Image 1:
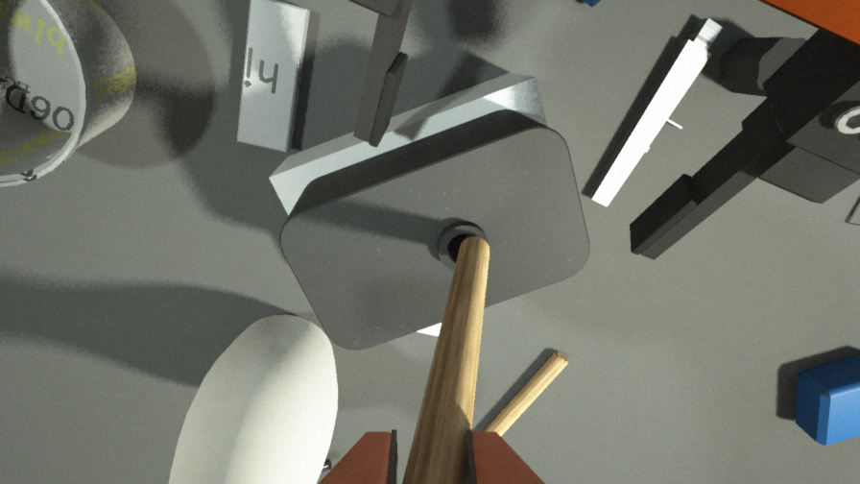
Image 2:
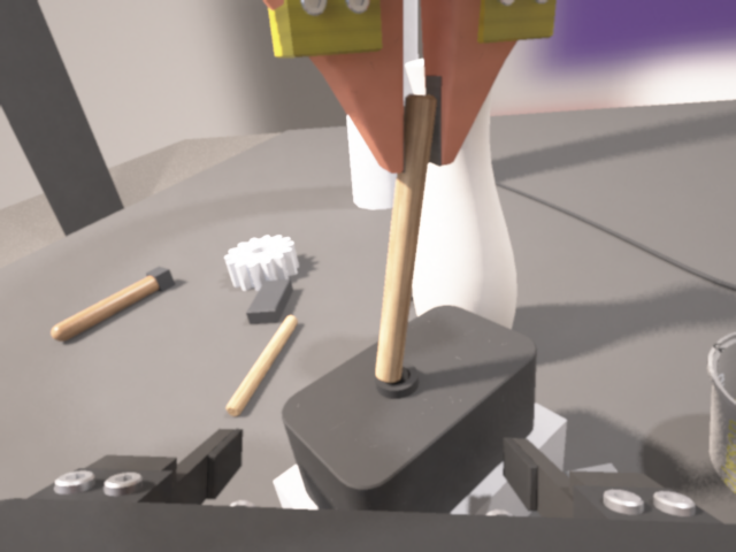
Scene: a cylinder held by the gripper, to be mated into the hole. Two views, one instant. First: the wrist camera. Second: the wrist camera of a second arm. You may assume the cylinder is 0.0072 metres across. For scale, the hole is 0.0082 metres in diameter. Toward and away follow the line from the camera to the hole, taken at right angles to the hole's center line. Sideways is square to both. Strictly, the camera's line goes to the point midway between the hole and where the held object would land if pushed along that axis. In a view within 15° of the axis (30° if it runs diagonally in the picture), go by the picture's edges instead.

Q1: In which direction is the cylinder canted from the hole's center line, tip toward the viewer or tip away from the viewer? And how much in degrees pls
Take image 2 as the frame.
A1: toward, 6 deg
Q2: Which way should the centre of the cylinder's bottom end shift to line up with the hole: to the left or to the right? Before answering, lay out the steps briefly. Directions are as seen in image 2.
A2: Tip at (388, 377), hole at (396, 375)
Gap along the axis ≈ 0.8 mm
Pushed straight in, it lands at (388, 379)
Its miss has a component of 8.2 px to the left
Scale that way ≈ 3.52 px/mm
Offset = 8.2 / 3.52 = 2.3 mm
So: right
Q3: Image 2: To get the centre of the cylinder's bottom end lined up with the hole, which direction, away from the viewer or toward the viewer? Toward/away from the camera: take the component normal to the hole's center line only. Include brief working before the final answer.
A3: Image 2: tip at (388, 377), hole at (396, 375)
Image 1: tip at (474, 248), hole at (463, 249)
Let g be the gap along the axis, d the offset away from image 2's camera, and s the offset to the right in image 2
s ≈ -2.3 mm
In image 2 it looks -0.2 mm out along the axis: 0.76 g + 0.65 d + 0.01 s = -0.2
In image 1 it looks 2.6 mm across the axis (right is positive): -0.61 d - 0.79 s = 2.6
Solving: g = 0.9 mm, d = -1.3 mm
So: away
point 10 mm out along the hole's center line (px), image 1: (470, 267)
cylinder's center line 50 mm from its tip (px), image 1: (449, 398)
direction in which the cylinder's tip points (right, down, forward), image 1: [0.16, -0.41, 0.90]
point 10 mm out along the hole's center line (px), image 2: (392, 347)
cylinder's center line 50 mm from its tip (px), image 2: (408, 203)
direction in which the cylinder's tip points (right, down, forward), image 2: [-0.08, 0.92, 0.38]
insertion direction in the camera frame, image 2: [0.14, 0.87, 0.47]
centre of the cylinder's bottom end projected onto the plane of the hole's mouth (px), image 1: (474, 247)
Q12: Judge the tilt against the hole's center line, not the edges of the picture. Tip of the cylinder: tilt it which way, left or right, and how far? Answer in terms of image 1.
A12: 14° to the left
